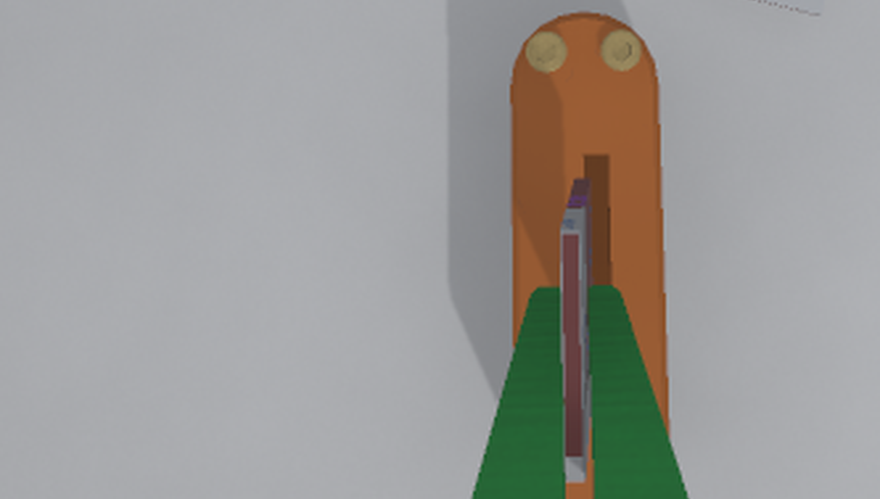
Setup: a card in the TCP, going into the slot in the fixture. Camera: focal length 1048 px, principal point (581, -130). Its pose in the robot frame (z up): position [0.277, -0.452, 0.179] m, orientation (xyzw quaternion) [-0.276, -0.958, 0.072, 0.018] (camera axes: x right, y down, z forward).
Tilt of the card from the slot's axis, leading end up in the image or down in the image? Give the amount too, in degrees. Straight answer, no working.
1.4° up
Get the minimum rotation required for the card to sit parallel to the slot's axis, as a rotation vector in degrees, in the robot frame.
[0, -2, 0]
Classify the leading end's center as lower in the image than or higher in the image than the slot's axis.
Lower
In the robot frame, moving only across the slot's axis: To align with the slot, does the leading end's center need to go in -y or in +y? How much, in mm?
0.2 mm -y
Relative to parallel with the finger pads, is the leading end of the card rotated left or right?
Right
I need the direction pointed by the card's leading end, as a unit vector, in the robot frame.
[-0.04, 0.00, -1.00]
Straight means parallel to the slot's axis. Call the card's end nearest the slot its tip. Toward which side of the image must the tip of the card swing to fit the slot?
Left
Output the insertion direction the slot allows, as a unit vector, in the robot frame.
[0.00, 0.00, -1.00]
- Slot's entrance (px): (598, 249)
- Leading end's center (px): (584, 273)
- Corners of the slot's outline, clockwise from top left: (583, 154), (608, 154), (613, 346), (587, 347)
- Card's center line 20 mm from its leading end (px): (577, 319)
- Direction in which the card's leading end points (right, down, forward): [0.04, 0.12, 0.99]
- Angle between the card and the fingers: 31.6°
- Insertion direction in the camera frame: [0.01, 0.15, 0.99]
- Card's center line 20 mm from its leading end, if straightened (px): (583, 314)
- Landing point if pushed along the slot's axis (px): (584, 260)
